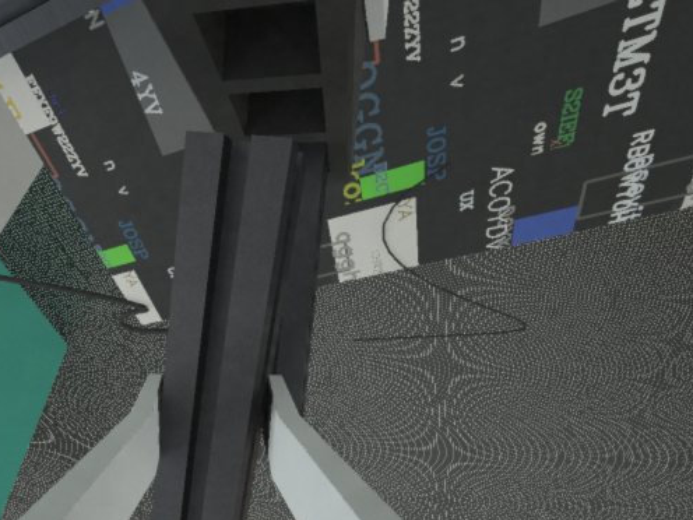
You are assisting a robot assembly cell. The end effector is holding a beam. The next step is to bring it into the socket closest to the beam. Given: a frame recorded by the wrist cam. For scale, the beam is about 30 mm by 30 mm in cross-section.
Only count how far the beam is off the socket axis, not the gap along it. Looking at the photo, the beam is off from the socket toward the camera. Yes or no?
No
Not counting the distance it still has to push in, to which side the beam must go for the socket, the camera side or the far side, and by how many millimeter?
To the camera side, 3.5 mm.
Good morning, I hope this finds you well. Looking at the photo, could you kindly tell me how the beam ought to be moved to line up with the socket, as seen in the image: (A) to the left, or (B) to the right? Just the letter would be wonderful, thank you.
B
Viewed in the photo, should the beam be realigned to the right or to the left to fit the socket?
Right
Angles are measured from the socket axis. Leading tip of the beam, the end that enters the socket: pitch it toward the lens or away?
Away
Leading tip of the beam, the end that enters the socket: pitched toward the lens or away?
Toward the lens
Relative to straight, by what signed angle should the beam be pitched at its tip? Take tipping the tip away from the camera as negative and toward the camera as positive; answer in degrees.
-13°
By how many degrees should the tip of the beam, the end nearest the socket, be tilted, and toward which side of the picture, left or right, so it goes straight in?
3° to the left
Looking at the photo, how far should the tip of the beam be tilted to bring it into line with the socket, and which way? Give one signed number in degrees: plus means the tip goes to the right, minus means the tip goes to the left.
-3°
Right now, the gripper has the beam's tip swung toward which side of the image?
Right
